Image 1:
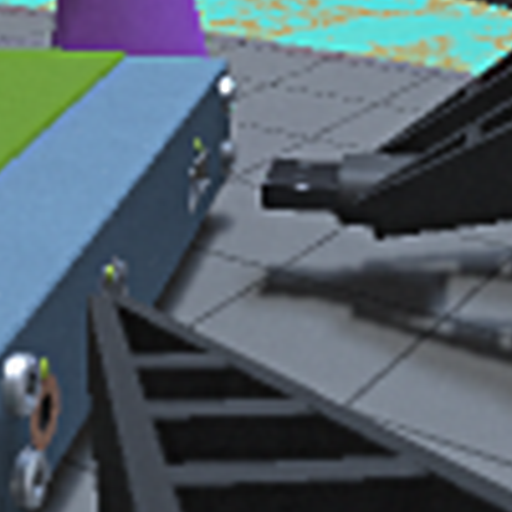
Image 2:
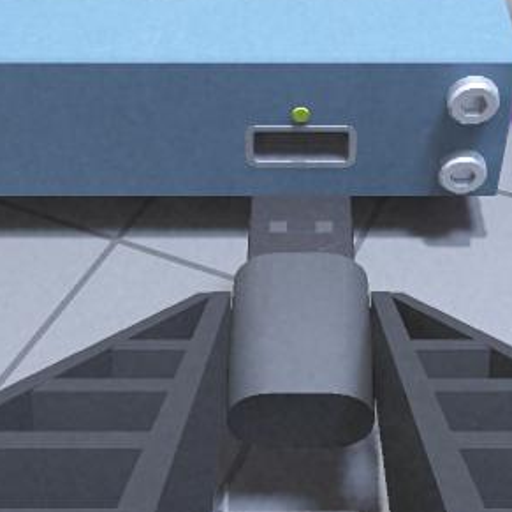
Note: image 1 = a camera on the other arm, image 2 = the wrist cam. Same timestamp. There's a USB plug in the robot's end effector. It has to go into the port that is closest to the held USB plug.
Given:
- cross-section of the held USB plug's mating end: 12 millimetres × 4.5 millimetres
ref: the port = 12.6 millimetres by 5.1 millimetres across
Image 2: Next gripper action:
It's lined up and straight, so push it straight in.
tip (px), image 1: [267, 183]
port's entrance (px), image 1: [198, 178]
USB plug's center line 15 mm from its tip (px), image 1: [358, 189]
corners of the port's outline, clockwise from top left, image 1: [206, 151], [206, 179], [190, 207], [189, 177]
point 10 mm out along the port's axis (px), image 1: [258, 182]
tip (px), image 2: [301, 207]
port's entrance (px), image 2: [300, 146]
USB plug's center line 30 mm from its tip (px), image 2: [300, 417]
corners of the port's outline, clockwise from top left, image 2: [251, 131], [349, 131], [348, 161], [253, 161]
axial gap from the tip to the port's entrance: 11.6 mm
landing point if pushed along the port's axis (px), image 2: [301, 146]
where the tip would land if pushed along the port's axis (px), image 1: [198, 178]
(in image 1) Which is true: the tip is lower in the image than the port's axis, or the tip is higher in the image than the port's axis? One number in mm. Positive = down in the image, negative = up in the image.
0.0
